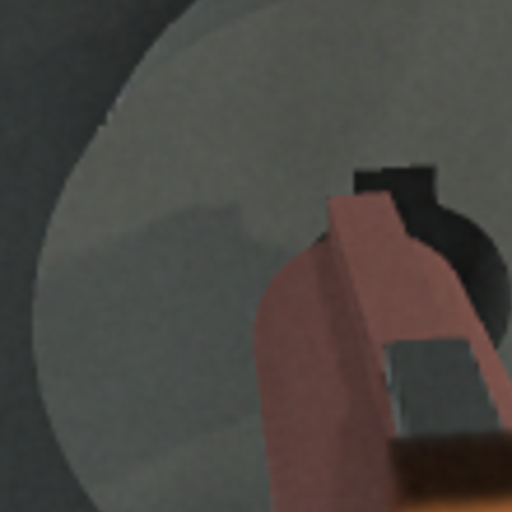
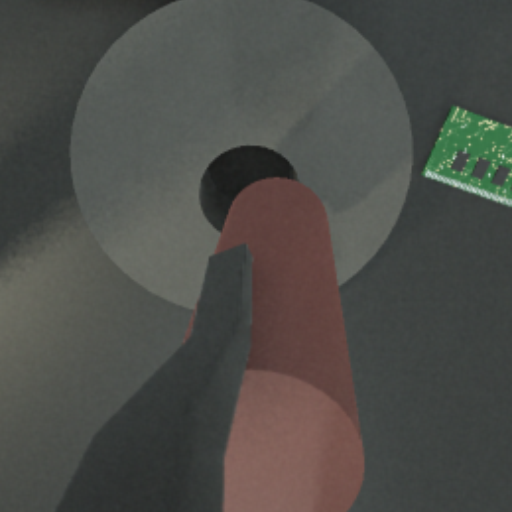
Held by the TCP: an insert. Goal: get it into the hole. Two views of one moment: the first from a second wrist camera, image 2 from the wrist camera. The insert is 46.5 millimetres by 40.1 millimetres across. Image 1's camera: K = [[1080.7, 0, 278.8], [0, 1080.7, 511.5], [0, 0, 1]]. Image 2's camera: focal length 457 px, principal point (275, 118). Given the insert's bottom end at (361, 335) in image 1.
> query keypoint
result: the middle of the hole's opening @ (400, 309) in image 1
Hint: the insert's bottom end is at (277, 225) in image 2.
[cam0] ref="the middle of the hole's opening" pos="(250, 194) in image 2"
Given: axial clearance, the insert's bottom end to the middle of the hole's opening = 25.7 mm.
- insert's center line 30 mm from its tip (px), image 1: (387, 420)
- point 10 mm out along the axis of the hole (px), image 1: (403, 330)
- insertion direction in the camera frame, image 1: [0.03, -0.57, 0.82]
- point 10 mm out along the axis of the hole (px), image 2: (250, 203)
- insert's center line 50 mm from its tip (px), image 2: (270, 302)
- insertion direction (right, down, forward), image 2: [-0.06, -0.21, 0.98]
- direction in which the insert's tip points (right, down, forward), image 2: [0.05, -0.21, 0.98]
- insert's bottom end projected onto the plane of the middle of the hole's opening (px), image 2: (273, 200)
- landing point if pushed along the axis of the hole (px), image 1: (357, 280)
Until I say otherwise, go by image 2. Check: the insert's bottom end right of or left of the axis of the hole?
right
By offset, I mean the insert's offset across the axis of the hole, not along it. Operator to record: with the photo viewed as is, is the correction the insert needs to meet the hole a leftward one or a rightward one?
Leftward
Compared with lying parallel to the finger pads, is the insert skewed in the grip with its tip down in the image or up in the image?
down
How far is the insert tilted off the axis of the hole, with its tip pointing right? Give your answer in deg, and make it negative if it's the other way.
6
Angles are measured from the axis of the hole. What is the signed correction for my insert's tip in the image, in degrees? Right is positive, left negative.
-6°
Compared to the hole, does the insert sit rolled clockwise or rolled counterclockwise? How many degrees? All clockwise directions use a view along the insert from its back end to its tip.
clockwise, 1°
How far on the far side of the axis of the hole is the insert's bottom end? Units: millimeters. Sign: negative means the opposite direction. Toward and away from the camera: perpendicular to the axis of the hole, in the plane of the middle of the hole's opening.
4.0
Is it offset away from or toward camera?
Away
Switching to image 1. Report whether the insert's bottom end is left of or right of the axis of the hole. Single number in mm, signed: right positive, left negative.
-8.0
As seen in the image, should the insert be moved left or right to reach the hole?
Right
